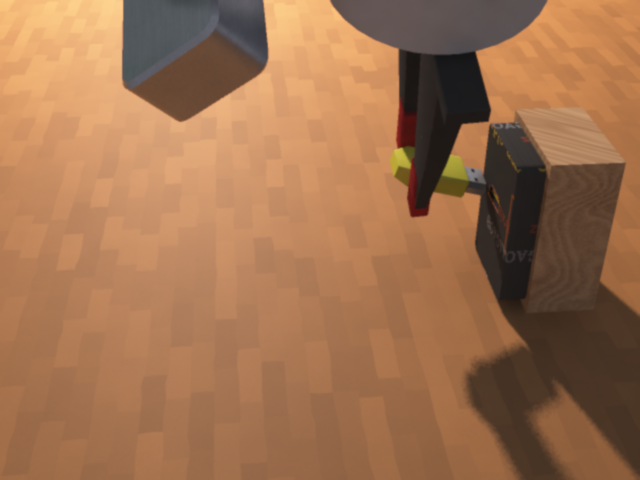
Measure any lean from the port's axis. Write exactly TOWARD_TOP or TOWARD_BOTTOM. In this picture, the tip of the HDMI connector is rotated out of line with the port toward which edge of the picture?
TOWARD_BOTTOM

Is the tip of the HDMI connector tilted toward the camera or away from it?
away

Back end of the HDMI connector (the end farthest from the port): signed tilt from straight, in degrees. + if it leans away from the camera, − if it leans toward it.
-10°

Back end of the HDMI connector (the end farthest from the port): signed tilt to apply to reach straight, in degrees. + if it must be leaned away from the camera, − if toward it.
10°

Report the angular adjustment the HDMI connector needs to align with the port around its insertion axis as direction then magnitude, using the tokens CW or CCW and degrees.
CCW 7

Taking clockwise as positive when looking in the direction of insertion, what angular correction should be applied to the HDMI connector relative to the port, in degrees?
-7°

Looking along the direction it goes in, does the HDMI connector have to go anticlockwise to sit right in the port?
Yes

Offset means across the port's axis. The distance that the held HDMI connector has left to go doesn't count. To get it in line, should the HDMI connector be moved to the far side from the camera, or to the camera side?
To the camera side, 10.9 mm.

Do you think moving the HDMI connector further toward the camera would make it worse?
No

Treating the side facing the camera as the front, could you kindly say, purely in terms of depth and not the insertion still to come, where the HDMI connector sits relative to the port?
Behind it

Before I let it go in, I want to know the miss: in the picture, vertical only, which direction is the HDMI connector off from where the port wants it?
Up

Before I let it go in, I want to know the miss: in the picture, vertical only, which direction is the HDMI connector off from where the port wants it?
Up
